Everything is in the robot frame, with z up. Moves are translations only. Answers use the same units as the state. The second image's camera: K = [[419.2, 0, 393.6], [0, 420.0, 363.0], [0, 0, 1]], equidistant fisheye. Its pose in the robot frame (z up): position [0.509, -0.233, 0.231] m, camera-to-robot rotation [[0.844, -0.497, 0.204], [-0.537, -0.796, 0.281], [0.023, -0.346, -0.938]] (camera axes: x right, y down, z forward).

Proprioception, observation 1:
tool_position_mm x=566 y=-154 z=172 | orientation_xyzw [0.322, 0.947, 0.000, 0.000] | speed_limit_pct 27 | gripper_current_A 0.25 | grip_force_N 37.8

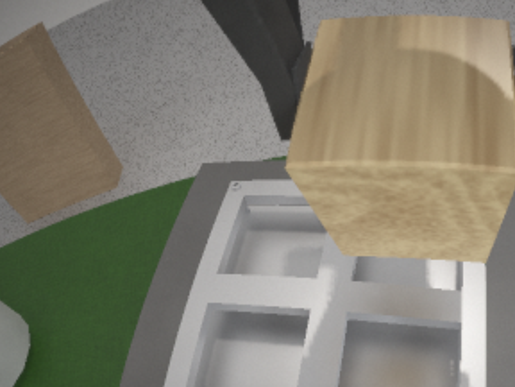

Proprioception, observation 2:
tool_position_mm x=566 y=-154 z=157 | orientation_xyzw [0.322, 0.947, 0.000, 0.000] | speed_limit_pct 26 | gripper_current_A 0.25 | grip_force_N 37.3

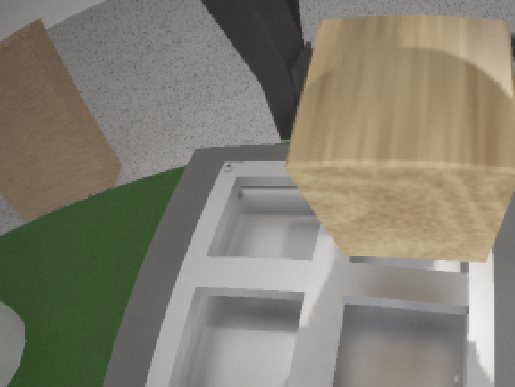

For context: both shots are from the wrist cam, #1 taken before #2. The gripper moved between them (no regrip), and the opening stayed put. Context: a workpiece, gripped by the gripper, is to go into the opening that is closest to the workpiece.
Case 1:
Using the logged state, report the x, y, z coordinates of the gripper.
x=566 y=-154 z=157

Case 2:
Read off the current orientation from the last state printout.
[0.322, 0.947, 0.000, 0.000]

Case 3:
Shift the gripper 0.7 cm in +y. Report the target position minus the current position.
x=0 y=7 z=0

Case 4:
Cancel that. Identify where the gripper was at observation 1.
x=566 y=-154 z=172

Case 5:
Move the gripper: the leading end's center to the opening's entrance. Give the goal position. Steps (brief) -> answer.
Now at x=566 y=-154 z=157
Move by x=9 y=14 z=-35
x: 566 + 9 = 575
y: -154 + 14 = -140
z: 157 - 35 = 122
=> x=575 y=-140 z=122
